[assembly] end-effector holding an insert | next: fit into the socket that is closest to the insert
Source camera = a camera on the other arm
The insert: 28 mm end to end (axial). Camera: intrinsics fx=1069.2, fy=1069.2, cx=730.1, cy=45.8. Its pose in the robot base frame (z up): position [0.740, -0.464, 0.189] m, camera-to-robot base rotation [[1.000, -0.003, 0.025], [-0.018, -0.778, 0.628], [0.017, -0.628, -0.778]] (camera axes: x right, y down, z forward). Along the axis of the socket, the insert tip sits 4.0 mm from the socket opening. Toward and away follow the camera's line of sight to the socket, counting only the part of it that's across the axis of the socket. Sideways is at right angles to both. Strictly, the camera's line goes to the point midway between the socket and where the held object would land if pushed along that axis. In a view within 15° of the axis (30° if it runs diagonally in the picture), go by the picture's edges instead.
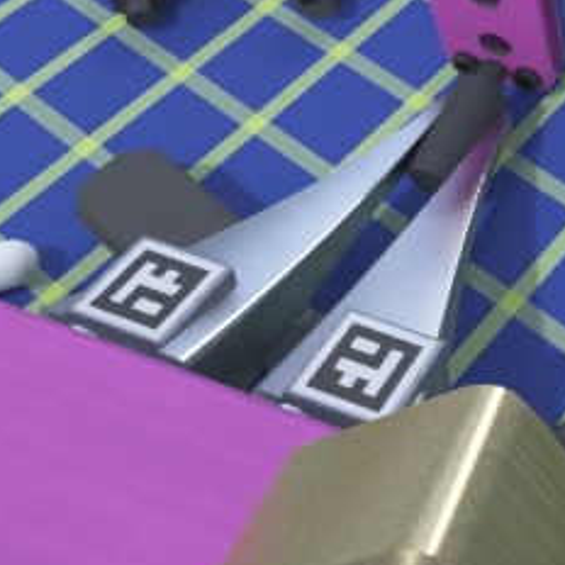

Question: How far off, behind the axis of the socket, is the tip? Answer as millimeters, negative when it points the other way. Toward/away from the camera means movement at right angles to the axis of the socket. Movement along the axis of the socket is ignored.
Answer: 0.7
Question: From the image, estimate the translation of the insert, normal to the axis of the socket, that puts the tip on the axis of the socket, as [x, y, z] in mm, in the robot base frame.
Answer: [-1.6, 0.5, 1.6]
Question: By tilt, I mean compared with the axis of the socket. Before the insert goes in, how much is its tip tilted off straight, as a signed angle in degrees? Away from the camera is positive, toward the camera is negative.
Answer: -7.0°
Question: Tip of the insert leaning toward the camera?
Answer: Yes
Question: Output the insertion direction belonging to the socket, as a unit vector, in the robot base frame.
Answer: [0.30, 0.95, 0.00]
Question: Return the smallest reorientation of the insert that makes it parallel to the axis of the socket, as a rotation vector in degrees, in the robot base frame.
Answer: [-6, 2, 2]
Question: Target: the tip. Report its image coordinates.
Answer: (496, 66)
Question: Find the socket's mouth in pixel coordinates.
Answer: (495, 44)
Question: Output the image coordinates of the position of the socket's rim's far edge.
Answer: (491, 52)
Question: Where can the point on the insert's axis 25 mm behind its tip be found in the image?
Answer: (440, 169)
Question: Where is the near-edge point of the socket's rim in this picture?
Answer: (499, 37)
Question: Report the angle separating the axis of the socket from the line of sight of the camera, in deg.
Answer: 57.8°
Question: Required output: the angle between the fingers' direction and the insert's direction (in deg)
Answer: 20.2°
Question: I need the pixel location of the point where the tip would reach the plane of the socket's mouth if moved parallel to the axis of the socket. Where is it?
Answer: (503, 51)
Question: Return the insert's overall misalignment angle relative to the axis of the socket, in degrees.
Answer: 7.0°
